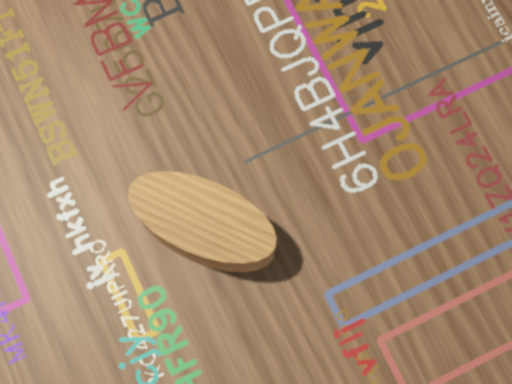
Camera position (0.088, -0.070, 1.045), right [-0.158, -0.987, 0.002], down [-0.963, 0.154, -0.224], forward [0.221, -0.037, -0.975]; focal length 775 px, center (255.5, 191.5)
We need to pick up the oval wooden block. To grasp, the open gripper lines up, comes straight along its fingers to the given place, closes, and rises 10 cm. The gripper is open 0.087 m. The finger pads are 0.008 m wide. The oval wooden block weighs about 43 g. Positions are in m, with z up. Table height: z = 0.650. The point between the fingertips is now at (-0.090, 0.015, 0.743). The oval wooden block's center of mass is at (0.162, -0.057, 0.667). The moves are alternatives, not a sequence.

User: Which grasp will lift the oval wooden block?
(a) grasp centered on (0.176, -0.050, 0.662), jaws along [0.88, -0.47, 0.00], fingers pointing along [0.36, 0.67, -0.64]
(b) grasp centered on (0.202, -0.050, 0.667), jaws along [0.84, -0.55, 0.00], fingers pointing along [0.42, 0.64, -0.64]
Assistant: (a)

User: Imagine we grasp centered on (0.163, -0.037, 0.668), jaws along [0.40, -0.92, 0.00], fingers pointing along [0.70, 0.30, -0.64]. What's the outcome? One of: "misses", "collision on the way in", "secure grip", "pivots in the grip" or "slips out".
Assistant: secure grip

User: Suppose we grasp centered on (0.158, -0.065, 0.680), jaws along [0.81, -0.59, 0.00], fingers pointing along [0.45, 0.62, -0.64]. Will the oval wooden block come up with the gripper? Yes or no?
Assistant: Yes

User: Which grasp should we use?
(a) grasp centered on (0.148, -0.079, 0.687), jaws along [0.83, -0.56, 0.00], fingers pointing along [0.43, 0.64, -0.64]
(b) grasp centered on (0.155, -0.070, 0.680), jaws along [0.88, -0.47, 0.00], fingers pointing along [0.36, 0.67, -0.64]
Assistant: (b)

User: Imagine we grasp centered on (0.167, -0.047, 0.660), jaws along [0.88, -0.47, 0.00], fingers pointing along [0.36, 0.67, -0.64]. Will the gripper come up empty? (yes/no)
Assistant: no

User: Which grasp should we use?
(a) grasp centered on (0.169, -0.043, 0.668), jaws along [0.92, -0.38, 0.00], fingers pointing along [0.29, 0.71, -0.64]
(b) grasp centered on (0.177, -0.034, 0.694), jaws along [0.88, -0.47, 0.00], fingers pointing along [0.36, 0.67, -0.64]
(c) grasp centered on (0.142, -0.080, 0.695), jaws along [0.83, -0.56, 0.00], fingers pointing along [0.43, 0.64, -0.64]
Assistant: (a)
